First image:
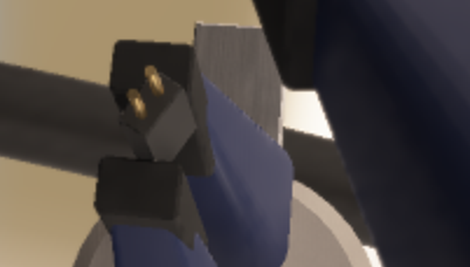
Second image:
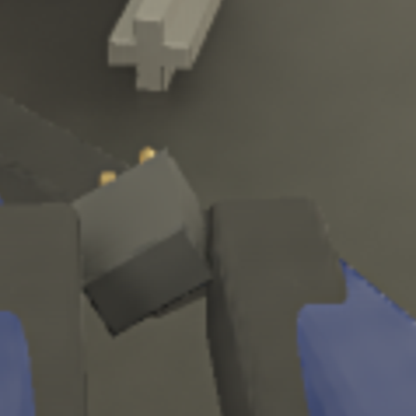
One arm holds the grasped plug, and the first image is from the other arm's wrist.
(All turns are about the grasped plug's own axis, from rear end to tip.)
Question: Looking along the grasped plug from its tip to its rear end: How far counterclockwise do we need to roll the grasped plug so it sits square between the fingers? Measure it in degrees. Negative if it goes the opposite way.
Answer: 30
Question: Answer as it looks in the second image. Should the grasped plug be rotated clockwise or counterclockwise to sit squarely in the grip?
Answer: clockwise
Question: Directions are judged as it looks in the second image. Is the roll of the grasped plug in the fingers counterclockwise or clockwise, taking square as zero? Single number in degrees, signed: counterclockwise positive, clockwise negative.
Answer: 30
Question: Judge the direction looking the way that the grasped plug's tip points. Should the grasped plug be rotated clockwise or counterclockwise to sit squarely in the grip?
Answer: clockwise
